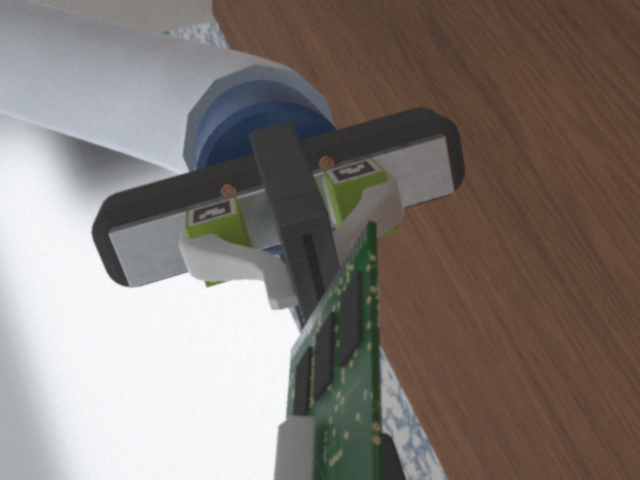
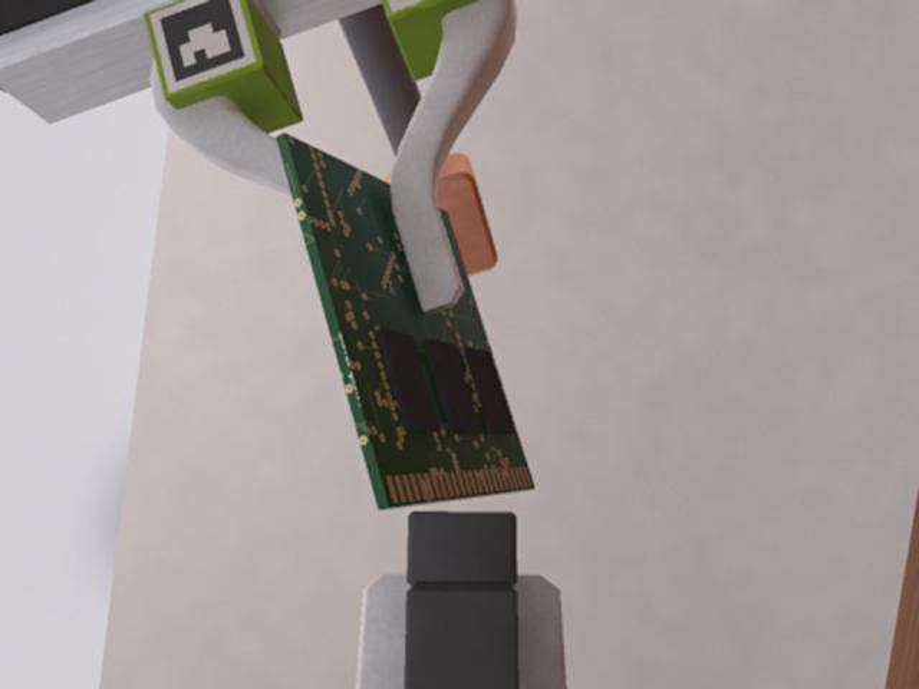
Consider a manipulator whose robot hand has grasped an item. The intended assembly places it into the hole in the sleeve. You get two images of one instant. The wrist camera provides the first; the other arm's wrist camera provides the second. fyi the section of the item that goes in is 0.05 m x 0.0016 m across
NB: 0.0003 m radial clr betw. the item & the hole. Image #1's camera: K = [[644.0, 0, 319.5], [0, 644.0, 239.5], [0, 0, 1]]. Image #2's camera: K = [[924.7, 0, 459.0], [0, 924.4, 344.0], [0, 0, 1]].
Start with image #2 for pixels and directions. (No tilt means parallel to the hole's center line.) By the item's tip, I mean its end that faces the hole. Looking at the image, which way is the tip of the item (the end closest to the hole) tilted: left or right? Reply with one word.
right
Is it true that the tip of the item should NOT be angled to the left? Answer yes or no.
no
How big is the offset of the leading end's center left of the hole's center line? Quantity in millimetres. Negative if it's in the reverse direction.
-1
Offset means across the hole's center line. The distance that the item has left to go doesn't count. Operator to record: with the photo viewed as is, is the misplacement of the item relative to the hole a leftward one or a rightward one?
Rightward
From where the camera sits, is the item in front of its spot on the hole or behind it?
behind
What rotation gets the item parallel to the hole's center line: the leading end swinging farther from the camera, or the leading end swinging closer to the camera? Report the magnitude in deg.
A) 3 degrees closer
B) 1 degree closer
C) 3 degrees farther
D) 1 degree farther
A
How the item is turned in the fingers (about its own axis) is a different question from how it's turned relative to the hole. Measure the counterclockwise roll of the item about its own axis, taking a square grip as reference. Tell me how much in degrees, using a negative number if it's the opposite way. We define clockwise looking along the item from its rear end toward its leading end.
-19
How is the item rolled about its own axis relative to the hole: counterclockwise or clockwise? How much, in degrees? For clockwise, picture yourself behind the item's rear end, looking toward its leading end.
28 degrees clockwise
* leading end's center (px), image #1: (328, 293)
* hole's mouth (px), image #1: (324, 307)
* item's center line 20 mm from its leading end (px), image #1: (325, 375)
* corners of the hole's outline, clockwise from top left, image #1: (301, 235), (311, 232), (342, 364), (334, 366)
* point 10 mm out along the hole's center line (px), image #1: (335, 339)
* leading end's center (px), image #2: (469, 498)
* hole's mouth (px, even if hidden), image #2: (462, 540)
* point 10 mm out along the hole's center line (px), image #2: (462, 465)
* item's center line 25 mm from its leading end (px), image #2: (423, 343)
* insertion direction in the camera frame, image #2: [-0.01, 0.95, -0.30]
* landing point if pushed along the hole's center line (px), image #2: (469, 549)
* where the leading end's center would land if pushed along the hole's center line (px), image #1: (319, 268)
